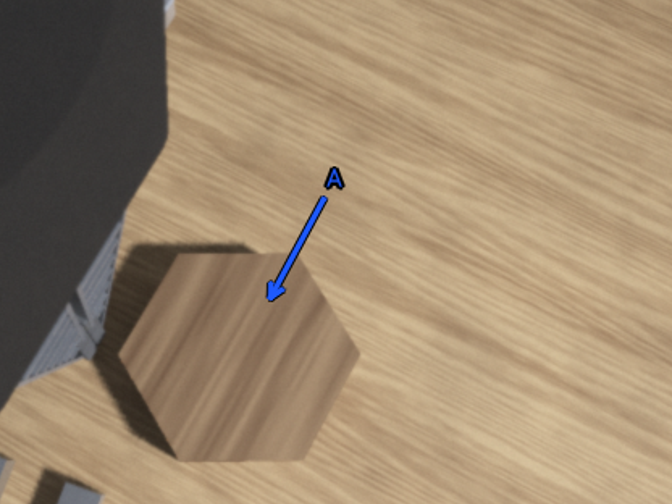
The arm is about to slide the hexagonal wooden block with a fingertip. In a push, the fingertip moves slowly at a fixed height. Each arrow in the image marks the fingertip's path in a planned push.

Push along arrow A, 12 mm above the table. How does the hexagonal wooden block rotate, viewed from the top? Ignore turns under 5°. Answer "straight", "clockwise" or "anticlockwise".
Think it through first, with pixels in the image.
The push goes from (323, 198) to (270, 297).
In the image, it goes mostly down.
The center of mass is at (236, 360).
The push's line passes through the center of mass.
Pushing down, through the center of mass, slides it with almost no turn.
Answer: straight
